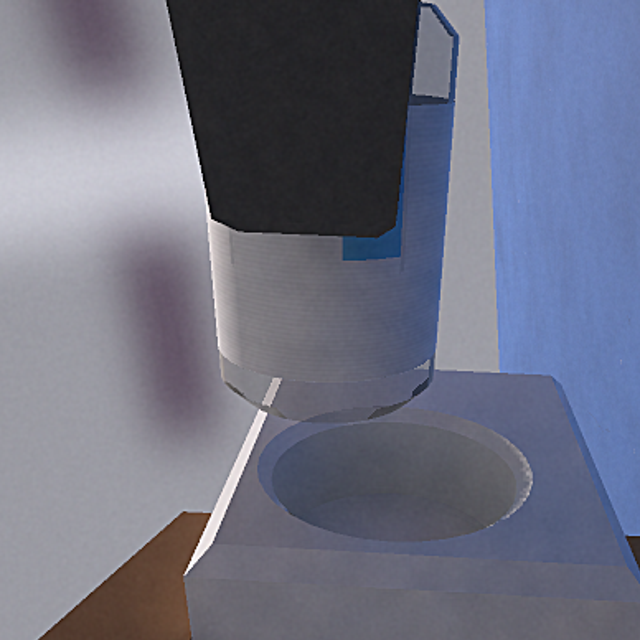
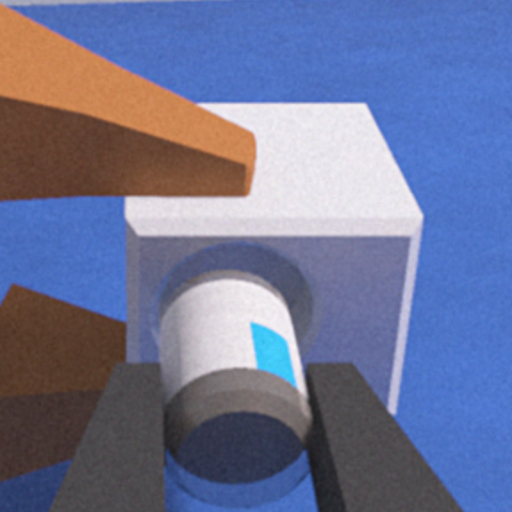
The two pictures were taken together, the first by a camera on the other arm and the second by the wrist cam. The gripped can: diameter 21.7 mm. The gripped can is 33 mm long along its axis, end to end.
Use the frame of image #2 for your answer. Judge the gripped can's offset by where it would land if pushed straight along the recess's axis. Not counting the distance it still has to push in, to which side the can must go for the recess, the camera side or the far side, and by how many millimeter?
To the far side, 7.7 mm.

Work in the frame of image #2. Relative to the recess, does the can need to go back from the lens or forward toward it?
Back from the lens, 7.7 mm.

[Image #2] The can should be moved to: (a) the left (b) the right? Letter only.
b
